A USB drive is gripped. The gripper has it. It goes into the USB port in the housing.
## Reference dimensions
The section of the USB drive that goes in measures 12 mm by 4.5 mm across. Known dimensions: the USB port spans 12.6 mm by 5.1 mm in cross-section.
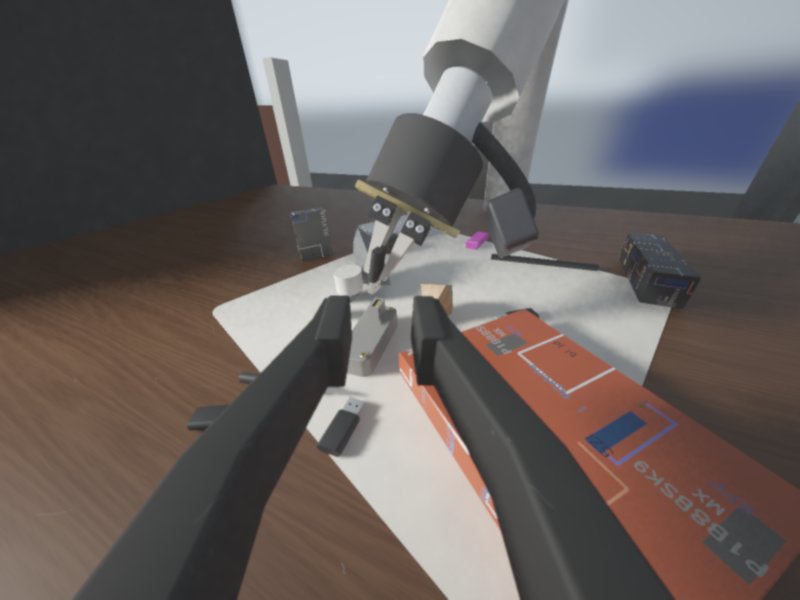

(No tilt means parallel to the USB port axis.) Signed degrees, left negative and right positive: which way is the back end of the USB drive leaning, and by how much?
+10°
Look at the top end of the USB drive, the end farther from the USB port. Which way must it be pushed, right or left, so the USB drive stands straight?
Left
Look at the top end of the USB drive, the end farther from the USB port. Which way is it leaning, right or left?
Right
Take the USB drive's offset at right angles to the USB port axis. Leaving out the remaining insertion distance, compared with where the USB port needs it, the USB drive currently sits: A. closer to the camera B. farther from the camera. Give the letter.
A
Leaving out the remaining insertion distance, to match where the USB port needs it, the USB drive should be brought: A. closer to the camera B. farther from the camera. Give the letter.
B
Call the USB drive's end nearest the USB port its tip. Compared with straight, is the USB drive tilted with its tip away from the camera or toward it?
It's tilted with its tip away from the camera.
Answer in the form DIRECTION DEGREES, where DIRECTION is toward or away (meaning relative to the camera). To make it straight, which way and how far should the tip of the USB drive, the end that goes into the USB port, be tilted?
toward 5
